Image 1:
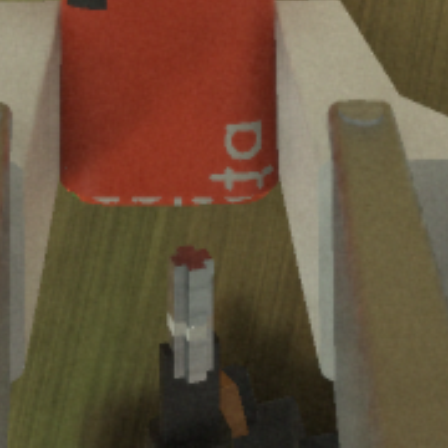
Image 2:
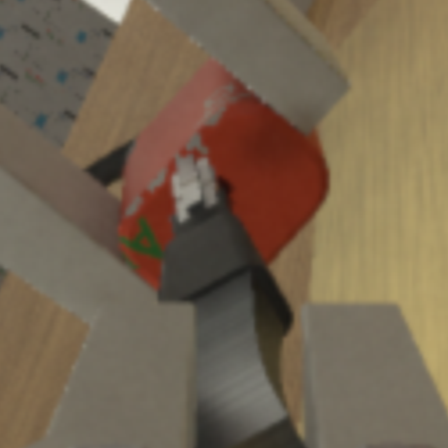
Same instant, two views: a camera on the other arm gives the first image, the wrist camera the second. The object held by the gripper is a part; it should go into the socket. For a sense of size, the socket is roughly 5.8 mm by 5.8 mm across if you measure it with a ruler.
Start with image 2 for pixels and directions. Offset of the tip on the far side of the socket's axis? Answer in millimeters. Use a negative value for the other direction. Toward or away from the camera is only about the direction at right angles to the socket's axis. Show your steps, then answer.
Image 2: tip at [193, 173], socket at [214, 197]
Image 1: tip at [190, 257], socket at [173, 183]
Let g be the gap along the axis, d the offset away from image 2's camera, and s the offset to the right in image 2
s ≈ -2.7 mm
In image 2 it looks -3.2 mm out along the axis: 0.35 g + 0.94 d + 0.02 s = -3.2
In image 1 it looks 8.1 mm out along the axis: 0.93 g - 0.27 d - 0.26 s = 8.1
Solving: g = 6.3 mm, d = -5.7 mm
Answer: -5.7
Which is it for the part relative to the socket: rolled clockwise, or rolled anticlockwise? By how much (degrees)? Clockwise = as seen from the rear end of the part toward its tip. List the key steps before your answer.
Across its tip, its midline runs from [175, 182] to [210, 163]
Matched to the socket, that would run from [179, 187] to [206, 158]
So it's rolled about 20° clockwise
Answer: Clockwise, 20°
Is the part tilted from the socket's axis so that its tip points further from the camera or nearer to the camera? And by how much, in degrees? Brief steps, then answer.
If it were straight, the part would be seen about 19° from end-on
It's seen about 25° from end-on
Its rear end leans 25 - 19 = 6° further from the camera, so its tip points nearer to the camera
Answer: Nearer, 6°
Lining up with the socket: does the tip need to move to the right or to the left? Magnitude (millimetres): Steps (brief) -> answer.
Tip at [193, 173], socket at [214, 197]
Gap along the axis ≈ 6.3 mm
Pushed straight in, it lands at [192, 157]
Its miss has a component of 19.5 px to the left
Scale that way ≈ 7.32 px/mm
Offset = 19.5 / 7.32 = 2.7 mm
Answer: Right, 2.7 mm
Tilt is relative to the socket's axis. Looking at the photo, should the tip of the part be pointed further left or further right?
It should be pointed further right.
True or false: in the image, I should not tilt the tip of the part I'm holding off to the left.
True
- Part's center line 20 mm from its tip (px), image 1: [189, 418]
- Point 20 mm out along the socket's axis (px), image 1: [174, 347]
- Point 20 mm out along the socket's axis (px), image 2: [219, 255]
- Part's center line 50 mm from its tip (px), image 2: [237, 387]
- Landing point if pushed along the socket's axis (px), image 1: [190, 204]
